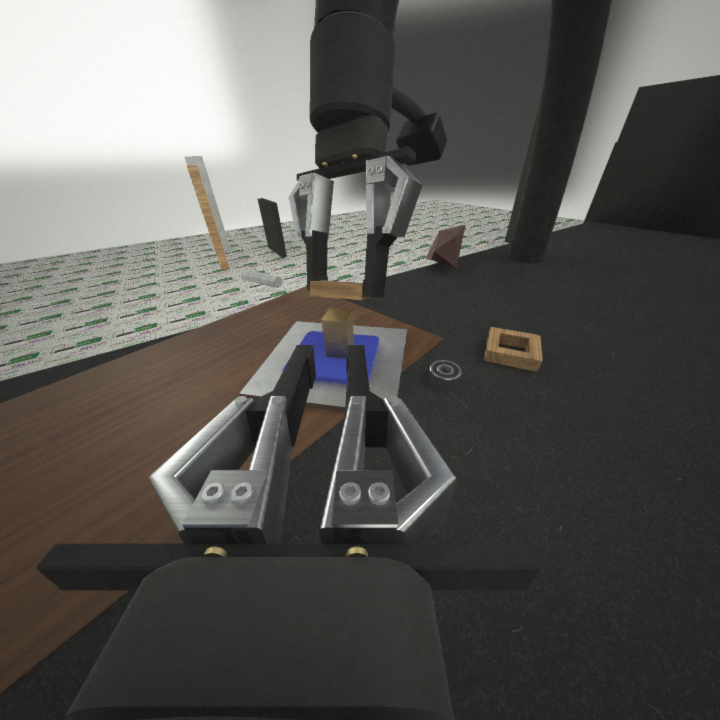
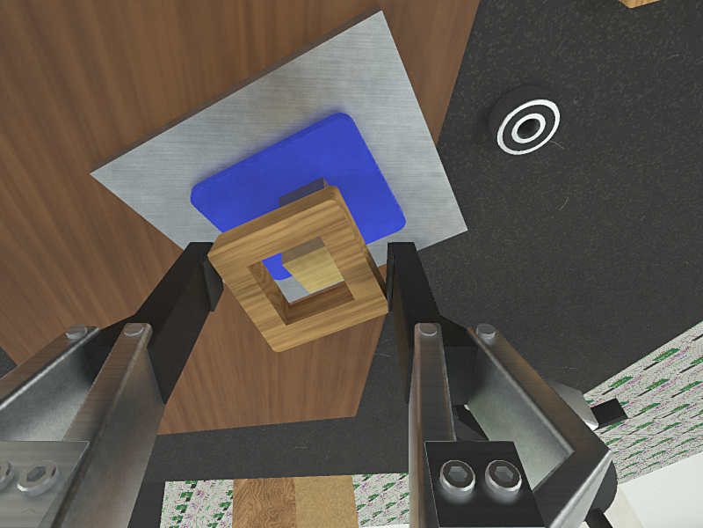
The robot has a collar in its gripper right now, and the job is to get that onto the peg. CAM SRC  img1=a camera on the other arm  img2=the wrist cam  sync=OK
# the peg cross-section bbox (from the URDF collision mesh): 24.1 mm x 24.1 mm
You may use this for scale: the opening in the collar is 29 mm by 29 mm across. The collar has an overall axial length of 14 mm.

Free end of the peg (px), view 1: (337,314)
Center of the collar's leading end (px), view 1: (342,296)
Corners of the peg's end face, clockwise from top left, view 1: (328,308), (352,309), (346,321), (321,320)
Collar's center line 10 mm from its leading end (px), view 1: (343,286)
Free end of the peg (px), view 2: (320,269)
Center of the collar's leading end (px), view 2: (305,264)
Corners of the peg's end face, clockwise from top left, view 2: (282,264), (332,242), (357,273), (310,293)
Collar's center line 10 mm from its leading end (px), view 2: (302,278)
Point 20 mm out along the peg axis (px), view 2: (325,307)
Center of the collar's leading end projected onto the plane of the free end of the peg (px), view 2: (303,244)
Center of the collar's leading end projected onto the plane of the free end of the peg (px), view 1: (343,306)
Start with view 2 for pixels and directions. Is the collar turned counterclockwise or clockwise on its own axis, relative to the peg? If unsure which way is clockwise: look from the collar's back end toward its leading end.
Clockwise
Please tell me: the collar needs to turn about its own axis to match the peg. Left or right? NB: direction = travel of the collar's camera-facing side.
Left
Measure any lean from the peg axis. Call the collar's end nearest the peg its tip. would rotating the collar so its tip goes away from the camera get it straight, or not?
no
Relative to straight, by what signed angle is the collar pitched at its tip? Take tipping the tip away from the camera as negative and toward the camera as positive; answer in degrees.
-19°
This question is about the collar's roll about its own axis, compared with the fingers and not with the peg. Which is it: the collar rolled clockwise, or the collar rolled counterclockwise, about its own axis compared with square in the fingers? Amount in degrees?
25° counterclockwise
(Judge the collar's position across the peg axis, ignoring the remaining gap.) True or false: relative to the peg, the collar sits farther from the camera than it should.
False
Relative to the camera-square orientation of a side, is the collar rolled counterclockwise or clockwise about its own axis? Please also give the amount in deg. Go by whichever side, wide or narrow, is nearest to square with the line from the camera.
36° counterclockwise
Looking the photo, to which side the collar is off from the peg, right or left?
Left
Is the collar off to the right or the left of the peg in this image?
The left
